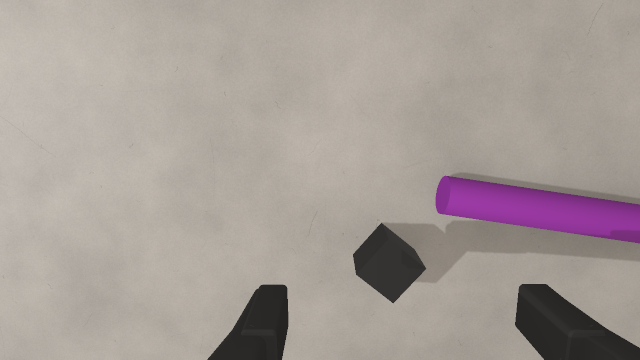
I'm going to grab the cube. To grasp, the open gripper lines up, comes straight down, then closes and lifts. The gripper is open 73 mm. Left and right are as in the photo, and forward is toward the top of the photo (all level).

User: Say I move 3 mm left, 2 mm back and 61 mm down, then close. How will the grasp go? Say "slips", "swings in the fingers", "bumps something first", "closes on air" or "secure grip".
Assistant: slips
